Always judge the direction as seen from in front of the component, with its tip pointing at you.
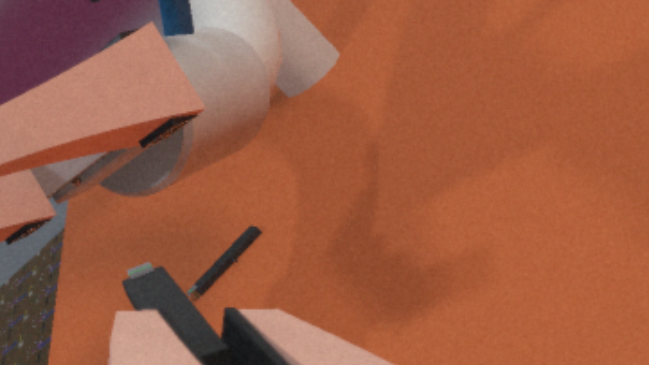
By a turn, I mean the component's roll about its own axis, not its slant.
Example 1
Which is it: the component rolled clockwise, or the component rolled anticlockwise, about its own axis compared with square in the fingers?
Clockwise
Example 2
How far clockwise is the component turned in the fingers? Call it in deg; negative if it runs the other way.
22
